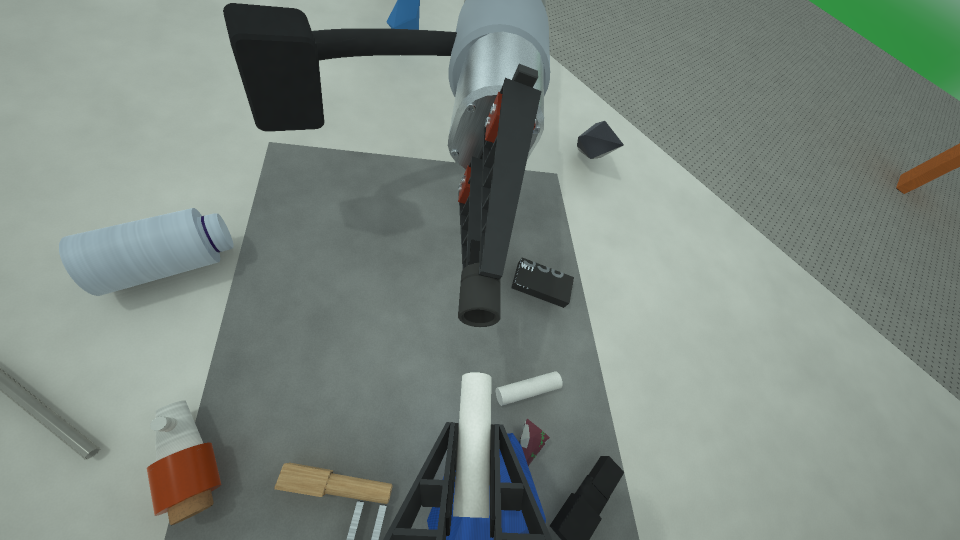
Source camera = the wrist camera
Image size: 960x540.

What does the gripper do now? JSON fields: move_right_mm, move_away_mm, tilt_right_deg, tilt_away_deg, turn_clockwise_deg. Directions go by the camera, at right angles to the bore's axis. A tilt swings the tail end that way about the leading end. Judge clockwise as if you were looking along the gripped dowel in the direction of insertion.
{"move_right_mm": 0.0, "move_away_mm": 0.0, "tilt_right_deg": 0, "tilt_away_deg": 0, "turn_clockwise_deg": 0}
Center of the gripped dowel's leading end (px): [476, 377]
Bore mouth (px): [479, 318]
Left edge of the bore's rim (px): [463, 317]
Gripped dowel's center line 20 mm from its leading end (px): [474, 433]
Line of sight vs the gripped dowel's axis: 72.0°
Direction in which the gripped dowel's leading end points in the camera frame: [0.04, -0.82, 0.58]
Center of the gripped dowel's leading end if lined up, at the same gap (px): [476, 377]
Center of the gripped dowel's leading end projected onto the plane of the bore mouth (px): [479, 318]
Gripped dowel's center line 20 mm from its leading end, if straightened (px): [474, 433]
